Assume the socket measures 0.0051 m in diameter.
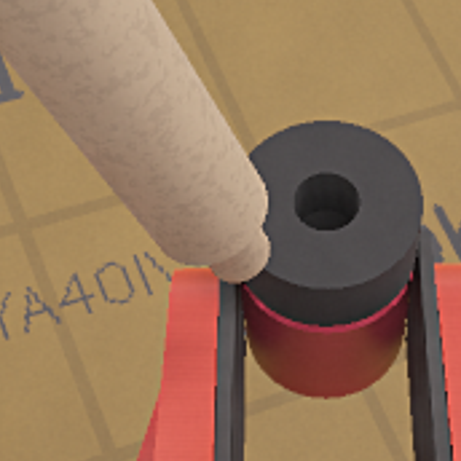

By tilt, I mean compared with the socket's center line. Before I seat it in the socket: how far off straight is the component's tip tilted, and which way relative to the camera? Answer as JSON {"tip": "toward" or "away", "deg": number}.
{"tip": "toward", "deg": 4}

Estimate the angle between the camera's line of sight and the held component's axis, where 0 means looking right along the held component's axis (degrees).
36°

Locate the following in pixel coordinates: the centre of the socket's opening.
[326, 201]

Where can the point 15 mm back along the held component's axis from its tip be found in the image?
[153, 132]

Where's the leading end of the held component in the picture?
[240, 255]

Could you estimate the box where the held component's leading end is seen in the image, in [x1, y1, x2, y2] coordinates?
[210, 227, 270, 284]

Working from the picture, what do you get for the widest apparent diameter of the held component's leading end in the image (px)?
65 px

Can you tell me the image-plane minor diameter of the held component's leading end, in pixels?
52 px

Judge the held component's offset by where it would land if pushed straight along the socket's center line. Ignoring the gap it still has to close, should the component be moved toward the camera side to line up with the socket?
No

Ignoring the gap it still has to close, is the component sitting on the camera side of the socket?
Yes

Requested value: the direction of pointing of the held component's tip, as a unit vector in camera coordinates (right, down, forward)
[0.29, 0.45, 0.84]

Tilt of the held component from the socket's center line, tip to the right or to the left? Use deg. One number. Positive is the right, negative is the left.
16

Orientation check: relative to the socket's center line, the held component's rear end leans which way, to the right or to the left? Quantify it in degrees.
Left, 16°

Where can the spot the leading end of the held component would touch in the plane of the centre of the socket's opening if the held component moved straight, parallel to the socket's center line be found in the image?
[244, 291]
